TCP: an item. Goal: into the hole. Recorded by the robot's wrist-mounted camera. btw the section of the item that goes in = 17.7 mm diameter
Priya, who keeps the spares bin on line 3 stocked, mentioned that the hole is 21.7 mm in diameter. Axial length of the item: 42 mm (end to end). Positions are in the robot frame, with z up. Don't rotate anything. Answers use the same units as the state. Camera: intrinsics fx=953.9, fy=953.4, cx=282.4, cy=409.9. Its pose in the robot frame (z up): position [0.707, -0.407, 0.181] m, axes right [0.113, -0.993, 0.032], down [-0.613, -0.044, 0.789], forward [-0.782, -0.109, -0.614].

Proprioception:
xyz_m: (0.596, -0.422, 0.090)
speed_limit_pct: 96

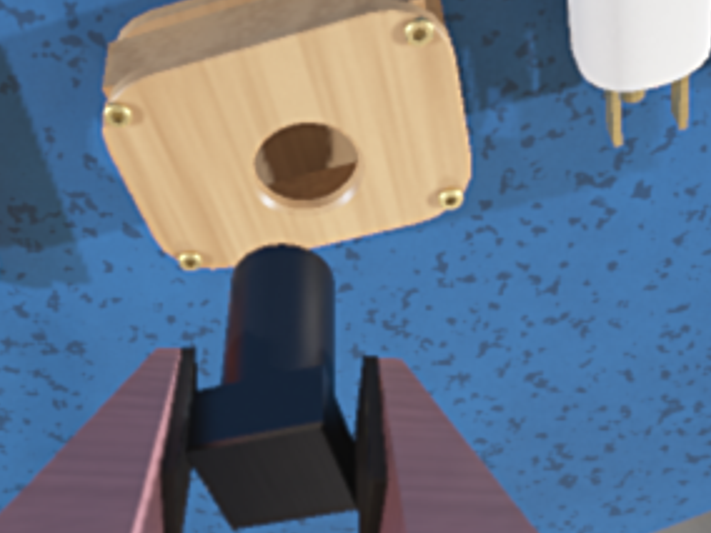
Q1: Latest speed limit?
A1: 96%
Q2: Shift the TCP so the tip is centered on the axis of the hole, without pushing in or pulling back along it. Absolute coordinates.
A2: (0.588, -0.429, 0.090)
